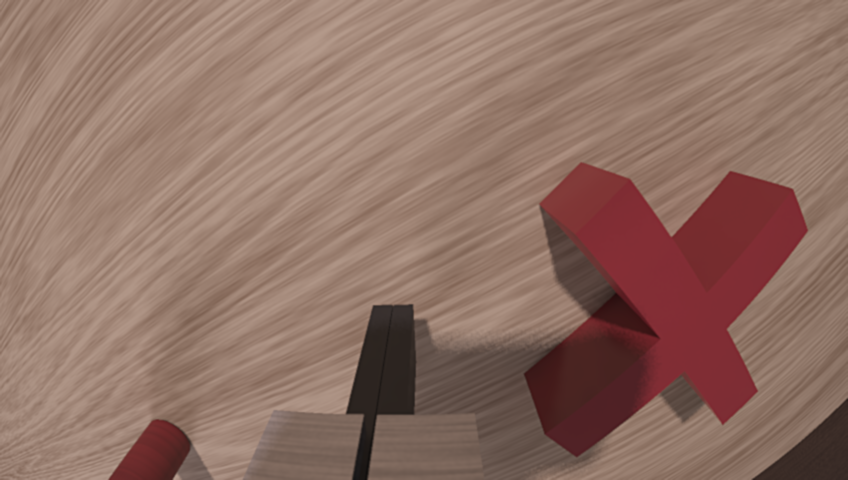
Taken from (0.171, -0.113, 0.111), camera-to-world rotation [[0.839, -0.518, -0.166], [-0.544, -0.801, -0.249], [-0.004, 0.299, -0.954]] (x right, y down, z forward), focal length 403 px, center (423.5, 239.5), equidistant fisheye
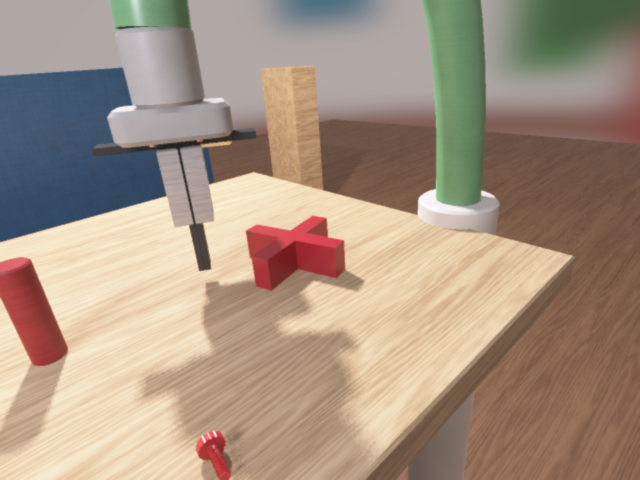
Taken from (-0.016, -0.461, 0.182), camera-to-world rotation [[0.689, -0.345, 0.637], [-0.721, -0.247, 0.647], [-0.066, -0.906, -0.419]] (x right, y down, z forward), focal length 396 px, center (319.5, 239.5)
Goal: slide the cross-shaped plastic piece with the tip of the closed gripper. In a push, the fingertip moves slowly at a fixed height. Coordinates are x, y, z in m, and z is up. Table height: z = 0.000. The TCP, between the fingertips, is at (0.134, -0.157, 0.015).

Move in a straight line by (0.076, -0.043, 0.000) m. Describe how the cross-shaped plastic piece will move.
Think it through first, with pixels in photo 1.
The push goes from (395, 333) to (679, 305).
In photo 1, it goes mostly right.
The center of mass is at (669, 310).
The push's line passes through the center of mass.
Pushing right, through the center of mass, slides it with almost no turn.
Answer: It slides along with almost no turn.

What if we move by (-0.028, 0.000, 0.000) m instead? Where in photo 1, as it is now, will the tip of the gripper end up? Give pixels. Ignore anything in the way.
(318, 374)

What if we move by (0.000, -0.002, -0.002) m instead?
(399, 333)
